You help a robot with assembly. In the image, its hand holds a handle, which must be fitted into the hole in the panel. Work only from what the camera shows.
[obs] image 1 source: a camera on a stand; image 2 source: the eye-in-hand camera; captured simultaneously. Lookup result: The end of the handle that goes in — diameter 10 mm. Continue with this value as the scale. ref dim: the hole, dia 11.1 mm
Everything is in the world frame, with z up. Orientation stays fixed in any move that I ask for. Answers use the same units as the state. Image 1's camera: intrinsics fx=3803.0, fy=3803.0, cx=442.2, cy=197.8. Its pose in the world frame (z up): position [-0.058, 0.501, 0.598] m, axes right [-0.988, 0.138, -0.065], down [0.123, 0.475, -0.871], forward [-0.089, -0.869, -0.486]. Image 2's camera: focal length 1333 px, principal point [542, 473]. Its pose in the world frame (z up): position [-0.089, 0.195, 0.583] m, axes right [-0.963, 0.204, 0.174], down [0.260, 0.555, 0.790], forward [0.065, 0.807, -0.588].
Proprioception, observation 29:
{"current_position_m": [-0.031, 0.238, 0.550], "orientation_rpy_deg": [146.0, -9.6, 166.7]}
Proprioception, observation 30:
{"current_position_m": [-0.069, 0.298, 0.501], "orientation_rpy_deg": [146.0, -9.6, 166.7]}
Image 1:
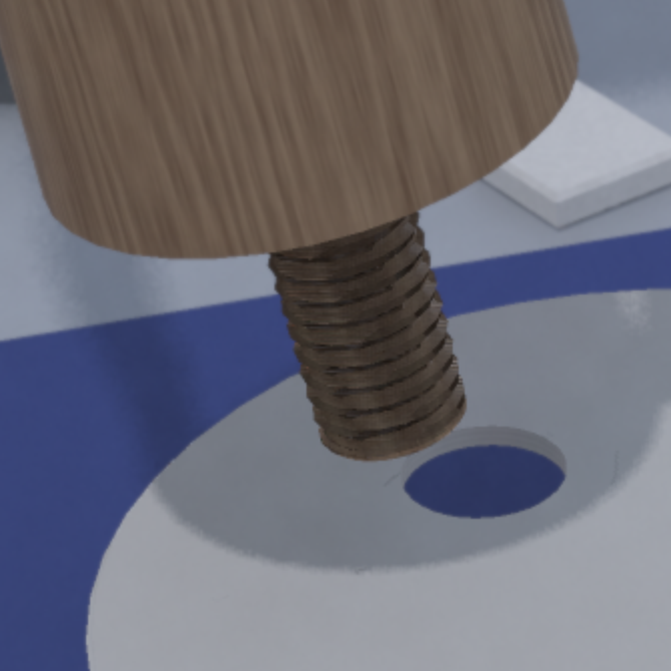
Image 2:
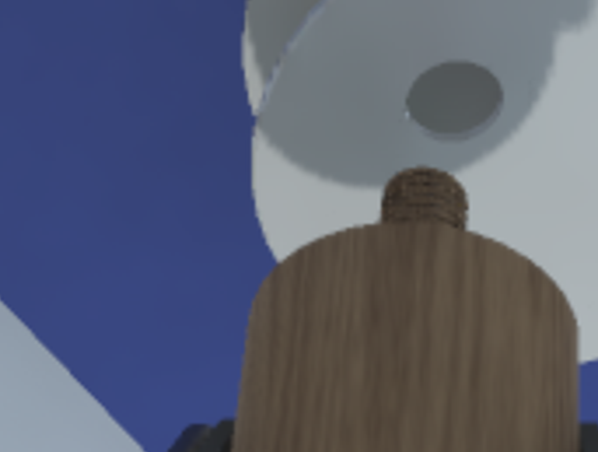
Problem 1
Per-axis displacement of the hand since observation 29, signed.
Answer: [-0.038, 0.060, -0.049]
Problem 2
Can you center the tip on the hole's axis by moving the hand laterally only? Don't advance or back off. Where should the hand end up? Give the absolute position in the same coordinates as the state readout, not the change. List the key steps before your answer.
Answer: Now at [-0.069, 0.298, 0.501]
Move by [-0.006, -0.005, 0.000]
x: -0.069 - 0.006 = -0.075
y: 0.298 - 0.005 = 0.293
z: 0.501 + 0.000 = 0.501
=> [-0.075, 0.293, 0.501]
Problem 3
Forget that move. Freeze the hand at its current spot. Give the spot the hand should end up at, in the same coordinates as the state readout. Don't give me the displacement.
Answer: [-0.069, 0.298, 0.501]
